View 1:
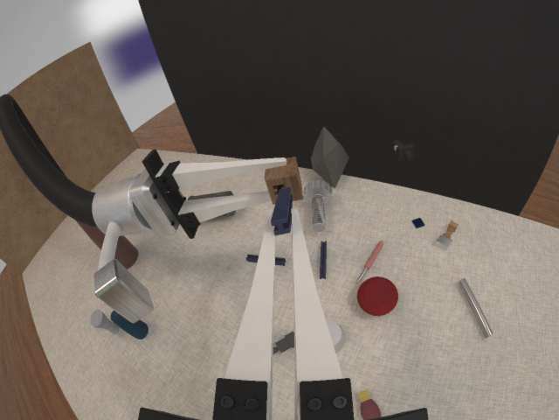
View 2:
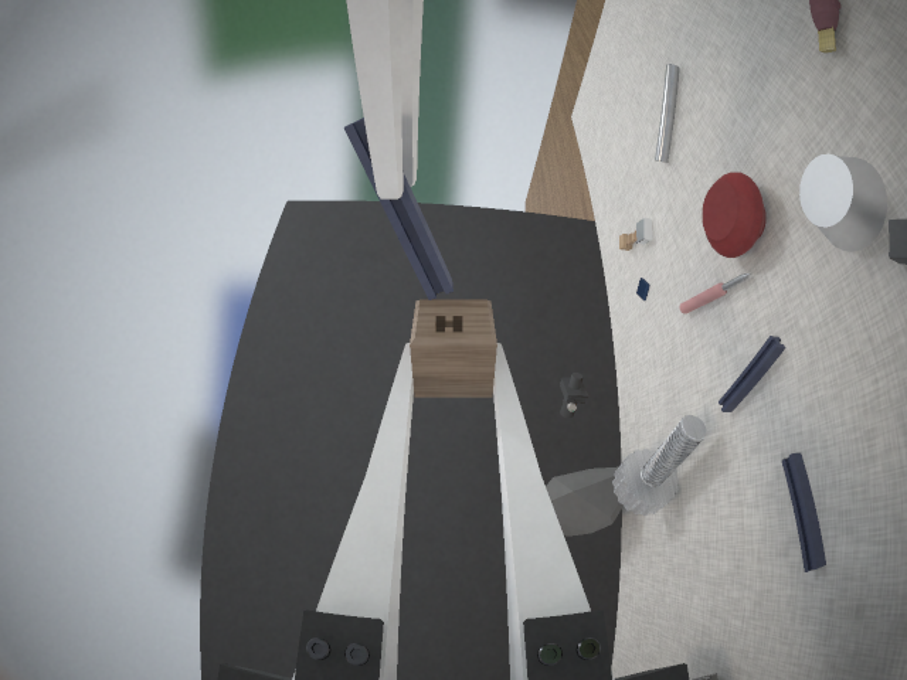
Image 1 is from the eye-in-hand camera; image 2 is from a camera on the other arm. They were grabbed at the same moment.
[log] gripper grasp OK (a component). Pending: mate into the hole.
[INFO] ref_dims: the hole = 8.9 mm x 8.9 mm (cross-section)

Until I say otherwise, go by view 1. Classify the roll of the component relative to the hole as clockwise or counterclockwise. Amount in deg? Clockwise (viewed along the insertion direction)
3.1 deg counterclockwise
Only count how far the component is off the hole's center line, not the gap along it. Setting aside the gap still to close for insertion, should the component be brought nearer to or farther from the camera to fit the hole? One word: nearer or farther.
farther
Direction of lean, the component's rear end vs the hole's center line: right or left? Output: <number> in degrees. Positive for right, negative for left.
-3.7
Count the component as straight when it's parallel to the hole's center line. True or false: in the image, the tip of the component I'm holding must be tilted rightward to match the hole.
False
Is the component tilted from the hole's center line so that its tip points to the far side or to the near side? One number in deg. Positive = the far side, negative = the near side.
21.0
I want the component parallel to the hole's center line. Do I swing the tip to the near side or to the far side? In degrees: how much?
21.0 deg to the near side
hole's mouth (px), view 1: [279, 189]
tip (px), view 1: [286, 193]
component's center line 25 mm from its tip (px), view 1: [284, 204]
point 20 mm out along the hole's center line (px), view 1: [279, 206]
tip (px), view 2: [441, 290]
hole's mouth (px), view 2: [449, 323]
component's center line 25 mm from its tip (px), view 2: [409, 222]
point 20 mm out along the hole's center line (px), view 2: [448, 269]
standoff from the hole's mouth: 0.92 cm
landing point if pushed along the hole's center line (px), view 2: [441, 313]
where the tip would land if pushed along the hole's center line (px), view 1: [286, 185]
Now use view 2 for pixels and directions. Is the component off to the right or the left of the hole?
It's off to the left.
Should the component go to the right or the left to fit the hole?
It should go to the right.
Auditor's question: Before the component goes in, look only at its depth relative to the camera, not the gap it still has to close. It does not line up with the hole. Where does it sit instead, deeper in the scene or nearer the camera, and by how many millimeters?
Deeper in the scene, 5.8 mm
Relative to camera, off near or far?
Far
